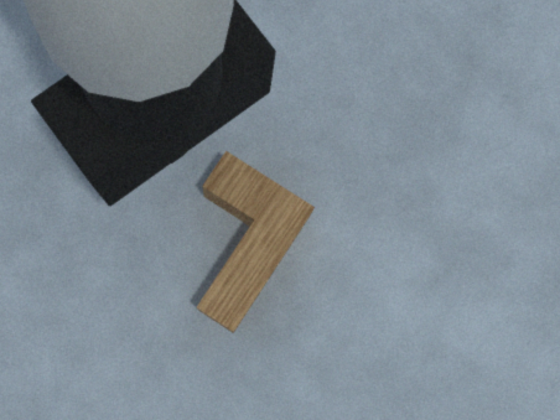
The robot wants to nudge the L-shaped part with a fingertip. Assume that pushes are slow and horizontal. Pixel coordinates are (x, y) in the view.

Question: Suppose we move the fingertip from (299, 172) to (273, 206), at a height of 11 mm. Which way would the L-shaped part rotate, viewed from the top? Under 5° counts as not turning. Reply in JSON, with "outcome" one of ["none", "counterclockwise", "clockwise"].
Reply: {"outcome": "none"}
